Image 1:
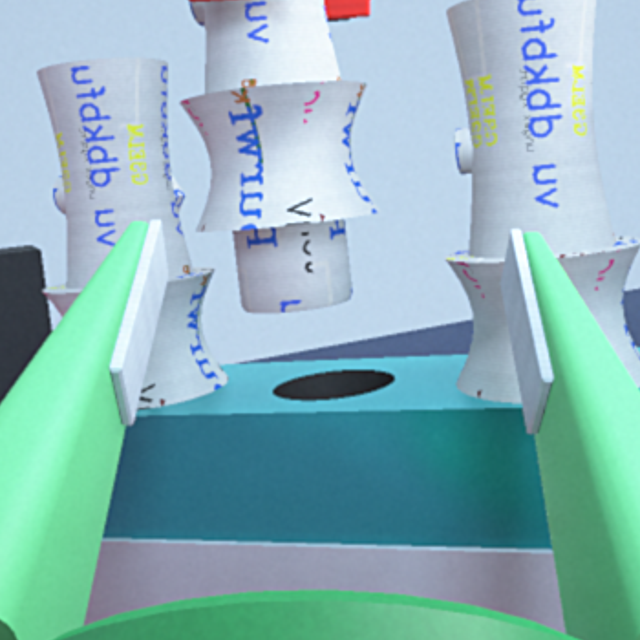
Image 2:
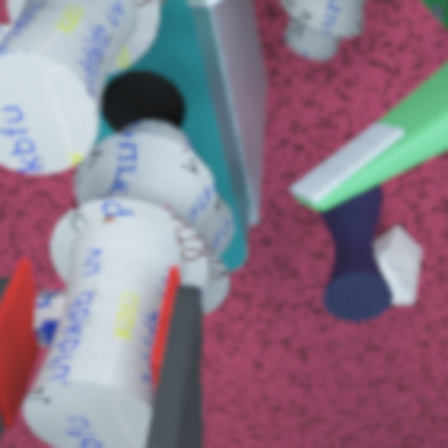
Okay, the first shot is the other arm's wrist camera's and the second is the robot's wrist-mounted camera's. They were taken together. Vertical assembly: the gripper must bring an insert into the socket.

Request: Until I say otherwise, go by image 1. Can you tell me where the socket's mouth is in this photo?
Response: [333, 384]
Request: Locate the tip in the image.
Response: [297, 303]
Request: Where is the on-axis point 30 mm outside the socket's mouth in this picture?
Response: [318, 240]
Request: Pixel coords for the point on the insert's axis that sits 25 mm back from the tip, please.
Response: [283, 179]
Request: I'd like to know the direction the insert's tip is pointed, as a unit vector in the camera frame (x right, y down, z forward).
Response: [0.10, 0.99, 0.09]
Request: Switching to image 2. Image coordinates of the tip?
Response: [153, 153]
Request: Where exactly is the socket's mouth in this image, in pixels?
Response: [142, 107]
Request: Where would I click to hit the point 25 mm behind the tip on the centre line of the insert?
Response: [139, 213]
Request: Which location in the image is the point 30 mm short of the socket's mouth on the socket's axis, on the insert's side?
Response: [124, 171]
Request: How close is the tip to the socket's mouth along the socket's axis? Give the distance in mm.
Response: 18 mm
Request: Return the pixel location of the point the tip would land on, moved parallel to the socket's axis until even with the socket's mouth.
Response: [162, 117]
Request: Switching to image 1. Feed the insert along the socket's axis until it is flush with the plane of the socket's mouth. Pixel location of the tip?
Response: [307, 391]
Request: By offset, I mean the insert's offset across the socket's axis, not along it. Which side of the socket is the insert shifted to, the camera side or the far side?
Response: The camera side, 3 mm.
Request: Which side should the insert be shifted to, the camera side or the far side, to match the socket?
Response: The far side, 3 mm.
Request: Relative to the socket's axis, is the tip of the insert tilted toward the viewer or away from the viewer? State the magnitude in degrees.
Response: 0.0 deg
